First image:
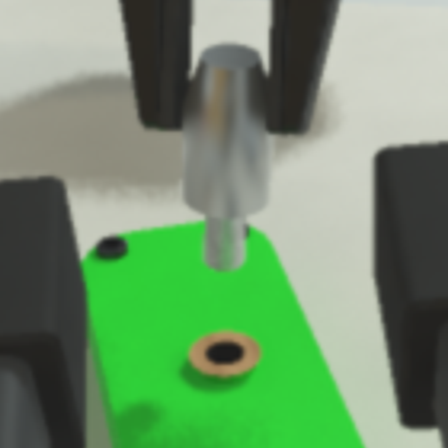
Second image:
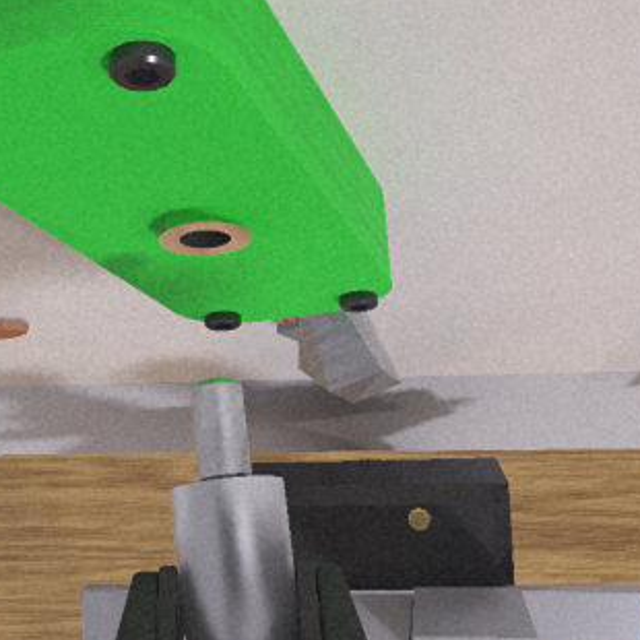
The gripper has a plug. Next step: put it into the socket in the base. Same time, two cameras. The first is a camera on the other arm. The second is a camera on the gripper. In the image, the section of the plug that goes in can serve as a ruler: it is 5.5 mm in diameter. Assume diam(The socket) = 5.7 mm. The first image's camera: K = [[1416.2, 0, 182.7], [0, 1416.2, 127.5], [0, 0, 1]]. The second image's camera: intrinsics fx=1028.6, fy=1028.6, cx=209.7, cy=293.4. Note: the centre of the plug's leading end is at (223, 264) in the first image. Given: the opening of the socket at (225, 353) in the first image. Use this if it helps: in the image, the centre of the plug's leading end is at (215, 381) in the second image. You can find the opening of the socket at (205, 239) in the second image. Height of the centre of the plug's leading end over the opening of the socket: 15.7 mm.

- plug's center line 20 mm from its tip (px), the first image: (228, 134)
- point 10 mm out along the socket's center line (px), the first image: (222, 294)
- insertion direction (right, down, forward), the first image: [0.05, 0.88, 0.47]
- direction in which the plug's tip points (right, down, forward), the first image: [-0.02, 0.88, 0.48]
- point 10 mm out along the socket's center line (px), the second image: (208, 327)
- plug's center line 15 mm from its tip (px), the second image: (230, 525)
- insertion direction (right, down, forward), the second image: [-0.03, -0.95, 0.31]
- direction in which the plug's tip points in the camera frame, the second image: [-0.10, -0.95, 0.31]
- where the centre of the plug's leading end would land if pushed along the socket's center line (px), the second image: (210, 242)
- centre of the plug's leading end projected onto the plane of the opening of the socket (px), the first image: (227, 358)
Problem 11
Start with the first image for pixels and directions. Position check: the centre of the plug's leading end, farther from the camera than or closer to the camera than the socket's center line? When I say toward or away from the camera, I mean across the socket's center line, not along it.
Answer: closer
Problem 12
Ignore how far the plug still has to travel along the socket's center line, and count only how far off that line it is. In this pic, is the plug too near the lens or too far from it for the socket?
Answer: Too near
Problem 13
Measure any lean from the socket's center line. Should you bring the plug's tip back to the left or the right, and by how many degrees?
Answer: The right, 4°
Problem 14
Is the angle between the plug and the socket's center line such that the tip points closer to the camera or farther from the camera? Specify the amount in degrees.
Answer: 1 deg farther
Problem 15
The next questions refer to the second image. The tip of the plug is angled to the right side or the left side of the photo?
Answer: It is angled to the left side.
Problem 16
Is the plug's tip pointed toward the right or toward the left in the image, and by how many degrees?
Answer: Toward the left, 4°
